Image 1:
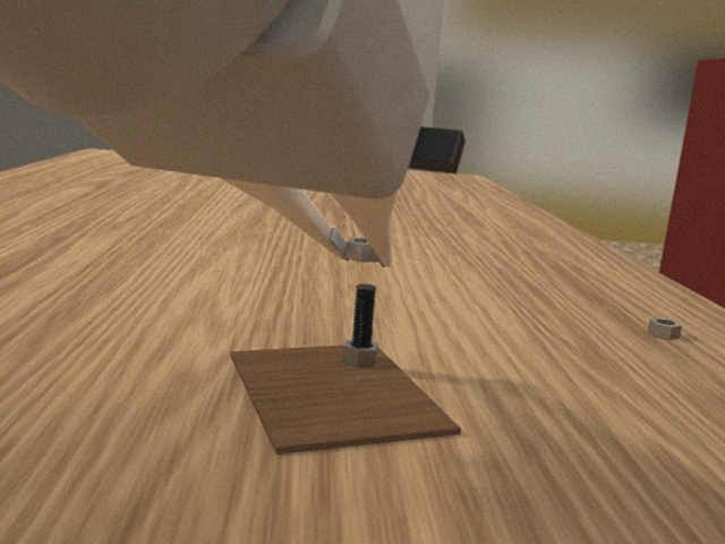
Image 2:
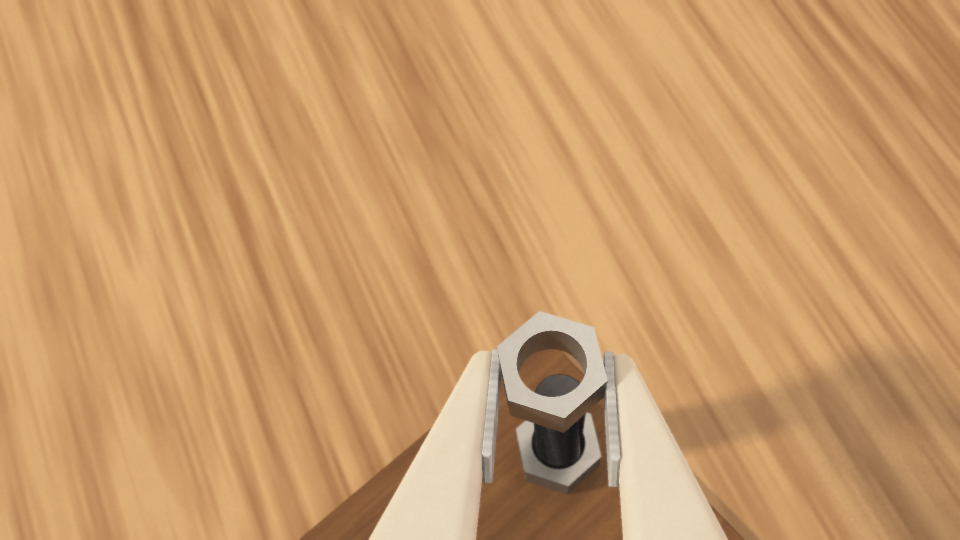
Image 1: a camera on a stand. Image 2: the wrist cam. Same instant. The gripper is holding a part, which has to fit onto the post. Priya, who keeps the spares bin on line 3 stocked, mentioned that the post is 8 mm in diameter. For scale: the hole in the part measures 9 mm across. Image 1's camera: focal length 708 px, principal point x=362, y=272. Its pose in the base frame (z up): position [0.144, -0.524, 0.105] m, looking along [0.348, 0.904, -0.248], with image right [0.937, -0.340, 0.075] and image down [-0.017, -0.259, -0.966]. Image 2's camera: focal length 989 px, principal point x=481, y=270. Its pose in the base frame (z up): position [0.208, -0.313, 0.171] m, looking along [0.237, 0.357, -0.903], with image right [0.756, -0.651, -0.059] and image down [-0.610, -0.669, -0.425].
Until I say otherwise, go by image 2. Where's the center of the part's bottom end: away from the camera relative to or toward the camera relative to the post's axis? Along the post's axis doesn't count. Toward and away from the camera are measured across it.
Toward
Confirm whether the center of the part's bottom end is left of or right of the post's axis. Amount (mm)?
Left, 1 mm
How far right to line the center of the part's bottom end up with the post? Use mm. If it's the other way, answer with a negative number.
1
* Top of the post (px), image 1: x=366, y=286
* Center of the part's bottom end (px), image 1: x=364, y=258
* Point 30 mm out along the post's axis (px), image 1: x=372, y=208
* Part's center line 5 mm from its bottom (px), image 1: x=365, y=245
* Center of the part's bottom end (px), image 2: x=551, y=380
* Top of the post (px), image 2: x=560, y=398
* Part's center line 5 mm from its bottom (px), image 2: x=551, y=368
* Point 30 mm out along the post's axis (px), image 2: x=563, y=319
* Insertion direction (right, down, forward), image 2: [0.06, 0.42, 0.90]
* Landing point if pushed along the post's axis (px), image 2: x=551, y=405
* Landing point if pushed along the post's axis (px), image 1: x=362, y=286
